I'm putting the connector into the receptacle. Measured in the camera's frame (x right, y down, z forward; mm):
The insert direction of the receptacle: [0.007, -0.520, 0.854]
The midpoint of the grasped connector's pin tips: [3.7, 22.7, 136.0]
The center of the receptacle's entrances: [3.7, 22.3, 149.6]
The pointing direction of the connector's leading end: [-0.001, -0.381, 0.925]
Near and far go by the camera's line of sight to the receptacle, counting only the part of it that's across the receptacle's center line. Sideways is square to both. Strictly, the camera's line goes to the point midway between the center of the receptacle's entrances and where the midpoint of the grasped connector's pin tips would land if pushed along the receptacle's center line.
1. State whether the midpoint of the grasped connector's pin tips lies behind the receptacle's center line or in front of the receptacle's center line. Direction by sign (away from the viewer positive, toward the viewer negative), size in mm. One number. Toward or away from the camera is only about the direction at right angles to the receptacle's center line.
-7
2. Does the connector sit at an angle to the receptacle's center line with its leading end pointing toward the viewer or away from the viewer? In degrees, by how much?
9 degrees away
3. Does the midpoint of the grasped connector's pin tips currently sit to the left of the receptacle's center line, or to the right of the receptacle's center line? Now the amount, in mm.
0 mm
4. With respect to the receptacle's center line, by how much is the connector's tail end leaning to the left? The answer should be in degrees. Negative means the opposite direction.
-1
